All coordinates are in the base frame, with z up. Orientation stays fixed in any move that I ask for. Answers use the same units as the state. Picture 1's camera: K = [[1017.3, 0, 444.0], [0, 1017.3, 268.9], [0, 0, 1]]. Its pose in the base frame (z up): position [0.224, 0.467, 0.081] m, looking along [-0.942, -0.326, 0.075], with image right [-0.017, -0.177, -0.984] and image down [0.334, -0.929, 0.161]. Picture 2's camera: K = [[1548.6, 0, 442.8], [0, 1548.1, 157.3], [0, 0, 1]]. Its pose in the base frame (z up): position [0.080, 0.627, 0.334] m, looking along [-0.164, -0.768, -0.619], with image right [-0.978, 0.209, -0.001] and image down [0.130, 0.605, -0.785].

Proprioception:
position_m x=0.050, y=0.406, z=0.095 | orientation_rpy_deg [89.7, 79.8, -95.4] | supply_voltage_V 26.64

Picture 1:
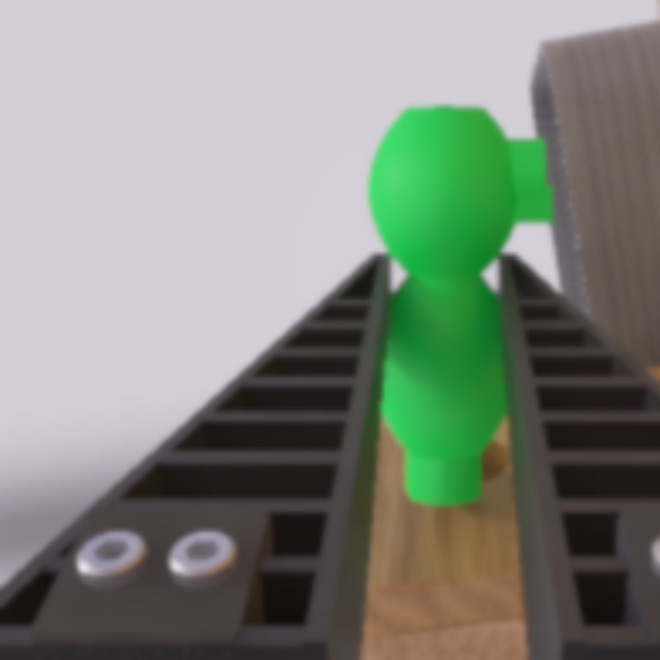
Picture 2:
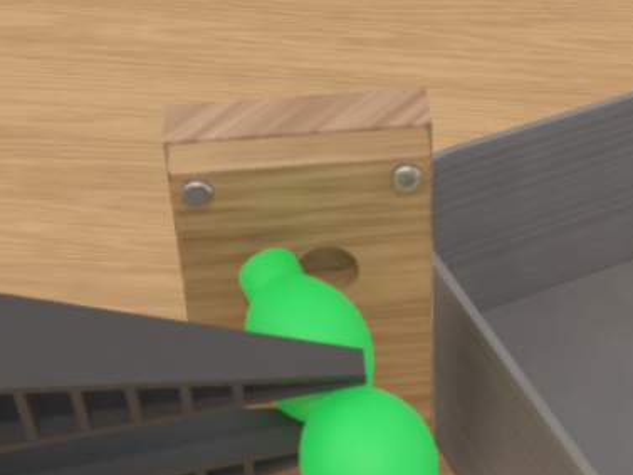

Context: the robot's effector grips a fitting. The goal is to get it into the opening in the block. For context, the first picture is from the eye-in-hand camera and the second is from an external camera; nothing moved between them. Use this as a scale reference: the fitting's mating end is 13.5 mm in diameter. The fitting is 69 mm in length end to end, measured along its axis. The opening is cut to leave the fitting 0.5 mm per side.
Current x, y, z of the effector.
x=0.050, y=0.406, z=0.095
